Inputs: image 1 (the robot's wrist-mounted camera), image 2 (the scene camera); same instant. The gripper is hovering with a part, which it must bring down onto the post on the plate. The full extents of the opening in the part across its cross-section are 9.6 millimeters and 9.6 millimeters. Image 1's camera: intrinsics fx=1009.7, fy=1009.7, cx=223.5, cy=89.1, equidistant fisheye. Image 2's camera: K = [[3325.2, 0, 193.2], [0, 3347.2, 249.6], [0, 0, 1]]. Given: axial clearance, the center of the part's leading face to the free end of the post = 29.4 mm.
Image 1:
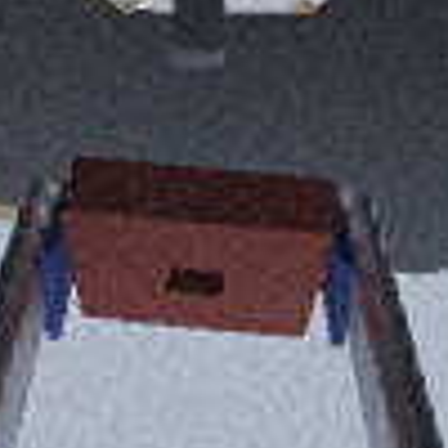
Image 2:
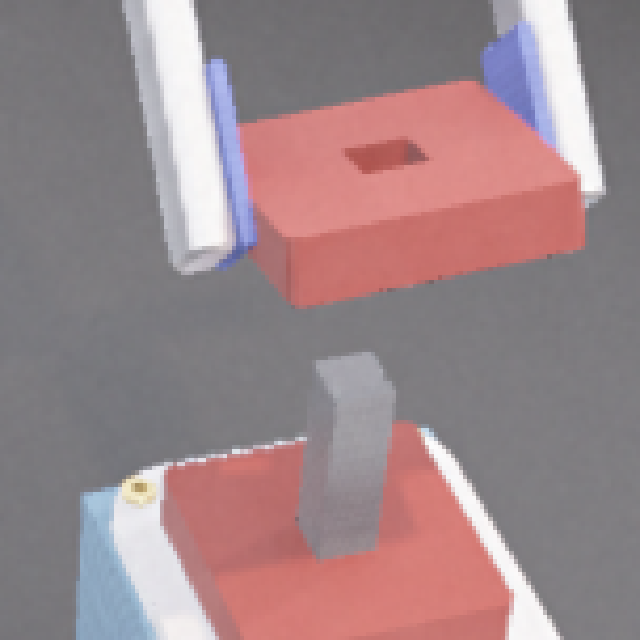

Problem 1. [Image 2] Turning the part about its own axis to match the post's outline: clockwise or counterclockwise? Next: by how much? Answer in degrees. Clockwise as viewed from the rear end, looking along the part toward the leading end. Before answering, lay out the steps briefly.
Across its leading end, its midline runs from (246, 253) to (532, 193)
Matched to the post, that would run from (248, 256) to (530, 191)
So it's rolled about 3° clockwise
Final answer: counterclockwise, 3 degrees

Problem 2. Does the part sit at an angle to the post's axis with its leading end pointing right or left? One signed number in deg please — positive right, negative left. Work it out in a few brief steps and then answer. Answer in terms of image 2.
Leading end at (391, 223)
10 mm back along its center line: (385, 154)
If it were straight, that would be at (398, 164)
The difference has a component of 13.5 px left
At about 7.46 px/mm, that's 13.5 / 7.46 = 1.8 mm
Its rear end leans asin(1.8 / 10) = 10° that way, so its leading end points right
Final answer: 10

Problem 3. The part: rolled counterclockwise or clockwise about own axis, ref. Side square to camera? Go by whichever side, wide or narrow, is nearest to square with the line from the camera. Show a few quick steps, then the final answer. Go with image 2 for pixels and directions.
Across its leading end, its midline runs from (246, 253) to (532, 193)
Square to the camera, that would run from (239, 235) to (543, 211)
So it's rolled about 18° counterclockwise
Final answer: counterclockwise

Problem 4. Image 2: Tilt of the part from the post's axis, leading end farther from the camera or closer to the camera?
closer

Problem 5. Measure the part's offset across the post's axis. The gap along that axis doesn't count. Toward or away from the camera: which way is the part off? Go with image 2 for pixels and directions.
Toward the camera

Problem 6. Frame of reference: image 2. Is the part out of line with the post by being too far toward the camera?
Yes

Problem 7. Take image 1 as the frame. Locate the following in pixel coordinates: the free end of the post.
(198, 59)

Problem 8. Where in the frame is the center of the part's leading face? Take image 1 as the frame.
(200, 229)

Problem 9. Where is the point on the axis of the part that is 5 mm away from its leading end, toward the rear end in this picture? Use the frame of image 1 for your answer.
(197, 255)

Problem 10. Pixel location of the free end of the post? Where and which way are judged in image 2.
(354, 372)

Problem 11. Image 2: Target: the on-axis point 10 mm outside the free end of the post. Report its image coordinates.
(361, 317)

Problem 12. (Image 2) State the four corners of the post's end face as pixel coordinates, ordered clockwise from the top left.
(321, 360), (369, 351), (388, 384), (340, 393)

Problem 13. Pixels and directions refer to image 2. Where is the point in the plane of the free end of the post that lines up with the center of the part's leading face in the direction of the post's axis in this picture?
(371, 387)

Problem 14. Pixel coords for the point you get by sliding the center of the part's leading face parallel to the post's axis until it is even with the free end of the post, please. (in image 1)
(204, 67)

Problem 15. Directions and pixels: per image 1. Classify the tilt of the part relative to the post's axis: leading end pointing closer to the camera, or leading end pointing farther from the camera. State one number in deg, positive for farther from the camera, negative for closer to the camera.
17

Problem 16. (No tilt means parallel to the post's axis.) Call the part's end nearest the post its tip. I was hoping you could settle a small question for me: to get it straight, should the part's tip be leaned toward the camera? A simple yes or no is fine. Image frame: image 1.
Yes

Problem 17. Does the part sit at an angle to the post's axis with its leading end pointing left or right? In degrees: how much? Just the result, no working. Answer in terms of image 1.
right, 4 degrees

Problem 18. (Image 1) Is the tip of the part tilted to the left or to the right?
The tip is tilted to the right.
